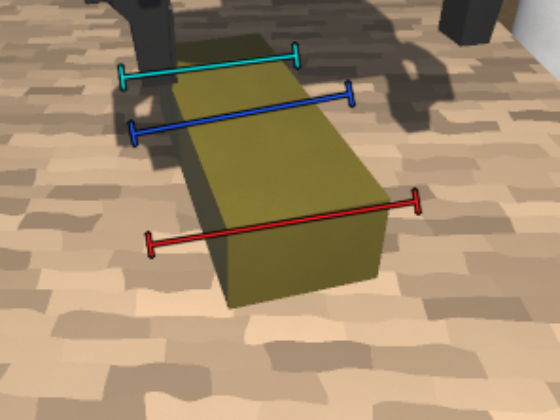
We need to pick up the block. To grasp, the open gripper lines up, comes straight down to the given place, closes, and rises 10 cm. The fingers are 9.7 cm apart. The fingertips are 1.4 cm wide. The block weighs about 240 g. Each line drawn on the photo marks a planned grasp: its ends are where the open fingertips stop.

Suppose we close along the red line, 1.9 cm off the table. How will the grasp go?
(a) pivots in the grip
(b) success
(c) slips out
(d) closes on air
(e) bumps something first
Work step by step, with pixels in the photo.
Open fingertips: (149, 245) and (416, 201)
Way in: clear.
The fingers overlap it by 1.7 cm from their tips.
Width at the pads: 5.4 cm
Once gripped, the pads press on it head-on.
Weight: about 240 g
Center of mass: (247, 142), 5.1 cm horizontally from the middle of where it's gripped
The pads can hold that.
Answer: b
